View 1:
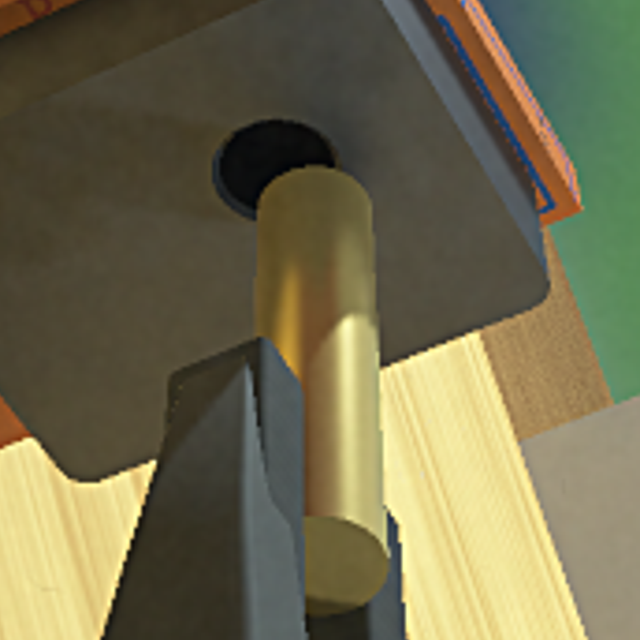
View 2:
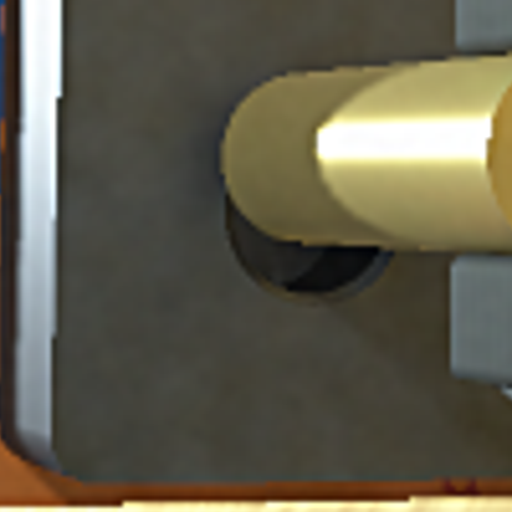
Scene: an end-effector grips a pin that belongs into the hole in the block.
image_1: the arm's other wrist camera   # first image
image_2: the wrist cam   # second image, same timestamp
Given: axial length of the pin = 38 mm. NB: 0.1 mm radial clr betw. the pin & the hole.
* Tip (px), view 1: (314, 212)

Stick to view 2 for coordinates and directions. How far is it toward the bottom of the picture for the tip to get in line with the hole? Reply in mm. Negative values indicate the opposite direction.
+3.0

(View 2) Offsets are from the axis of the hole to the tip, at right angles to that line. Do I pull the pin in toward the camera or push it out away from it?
Push it out away from the camera, 1.9 mm.

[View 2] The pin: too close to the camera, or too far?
Too close
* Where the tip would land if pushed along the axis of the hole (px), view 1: (314, 188)
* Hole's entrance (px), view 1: (276, 172)
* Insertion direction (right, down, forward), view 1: [0.00, -0.51, 0.86]
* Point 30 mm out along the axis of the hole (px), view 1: (276, 428)
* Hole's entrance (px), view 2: (315, 210)

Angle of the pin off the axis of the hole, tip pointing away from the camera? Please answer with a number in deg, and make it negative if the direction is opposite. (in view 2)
0
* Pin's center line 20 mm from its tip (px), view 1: (316, 381)
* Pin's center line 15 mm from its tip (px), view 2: (398, 156)
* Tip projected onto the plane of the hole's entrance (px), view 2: (284, 158)
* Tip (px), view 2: (302, 157)

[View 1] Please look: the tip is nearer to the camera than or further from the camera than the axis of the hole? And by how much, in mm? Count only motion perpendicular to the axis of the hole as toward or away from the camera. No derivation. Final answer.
1.8 mm further
